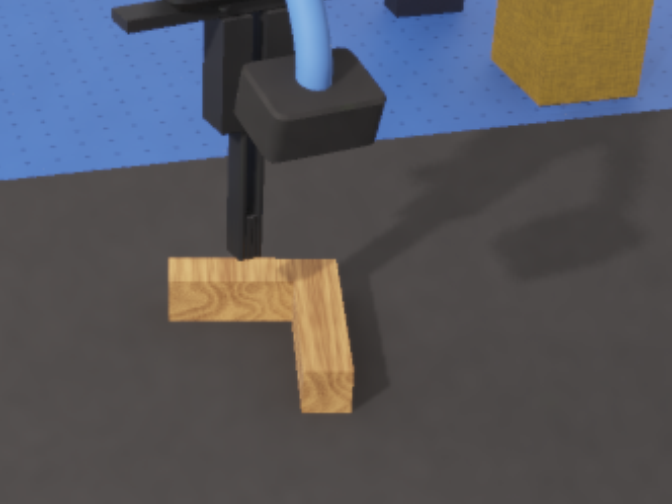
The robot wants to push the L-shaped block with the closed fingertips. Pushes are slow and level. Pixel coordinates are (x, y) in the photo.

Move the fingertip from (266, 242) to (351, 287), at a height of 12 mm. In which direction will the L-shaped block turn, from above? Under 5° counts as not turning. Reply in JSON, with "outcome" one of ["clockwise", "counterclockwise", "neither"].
{"outcome": "clockwise"}
